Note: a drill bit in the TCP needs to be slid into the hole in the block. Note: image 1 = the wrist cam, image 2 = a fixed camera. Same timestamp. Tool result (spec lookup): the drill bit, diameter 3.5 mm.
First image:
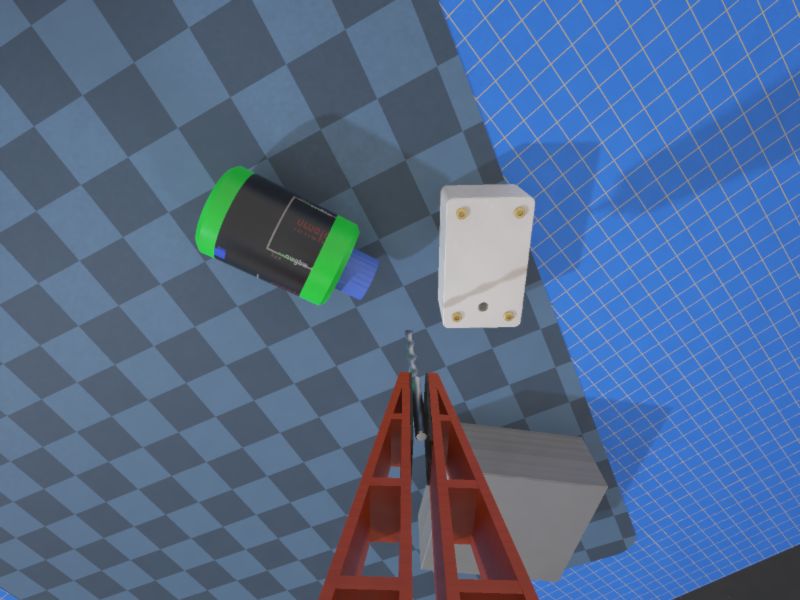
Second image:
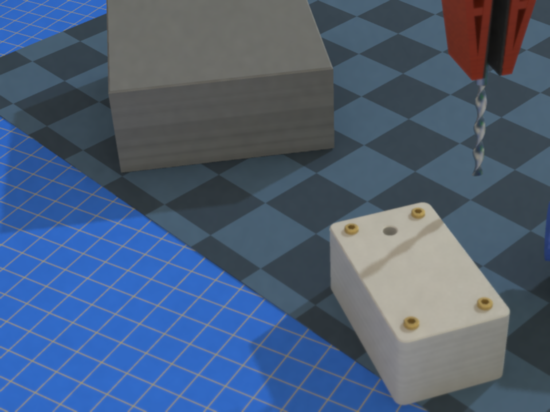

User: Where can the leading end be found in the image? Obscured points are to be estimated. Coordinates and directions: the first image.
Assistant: (409, 331)
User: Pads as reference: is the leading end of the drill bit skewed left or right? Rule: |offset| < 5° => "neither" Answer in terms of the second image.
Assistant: neither
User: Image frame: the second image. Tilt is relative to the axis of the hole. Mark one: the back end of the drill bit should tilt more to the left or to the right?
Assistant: right
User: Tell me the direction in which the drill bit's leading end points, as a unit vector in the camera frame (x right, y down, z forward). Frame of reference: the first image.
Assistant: [-0.04, -0.44, 0.90]
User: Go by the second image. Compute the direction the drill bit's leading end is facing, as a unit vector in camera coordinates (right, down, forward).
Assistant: [0.08, 0.79, 0.60]
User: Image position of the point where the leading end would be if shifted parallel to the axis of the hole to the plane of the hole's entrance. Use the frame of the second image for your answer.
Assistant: (475, 196)
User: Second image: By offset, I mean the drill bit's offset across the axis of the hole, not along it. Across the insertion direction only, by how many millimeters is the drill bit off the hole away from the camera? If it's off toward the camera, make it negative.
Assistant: +18.8 mm
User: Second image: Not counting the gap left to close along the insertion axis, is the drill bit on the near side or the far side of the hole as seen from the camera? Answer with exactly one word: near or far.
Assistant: far
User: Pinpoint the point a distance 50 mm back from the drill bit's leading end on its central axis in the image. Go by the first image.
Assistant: (419, 419)
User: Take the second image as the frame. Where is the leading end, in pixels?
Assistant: (477, 174)
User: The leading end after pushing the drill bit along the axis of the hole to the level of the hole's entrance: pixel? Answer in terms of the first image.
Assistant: (408, 321)
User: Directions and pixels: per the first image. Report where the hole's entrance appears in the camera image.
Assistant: (483, 307)
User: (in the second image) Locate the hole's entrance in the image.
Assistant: (389, 230)
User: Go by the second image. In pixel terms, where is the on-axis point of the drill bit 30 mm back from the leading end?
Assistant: (481, 87)
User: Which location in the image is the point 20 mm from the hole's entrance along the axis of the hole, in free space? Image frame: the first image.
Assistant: (493, 332)
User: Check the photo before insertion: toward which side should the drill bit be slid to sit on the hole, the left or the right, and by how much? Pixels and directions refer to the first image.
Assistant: The right, 30.8 mm
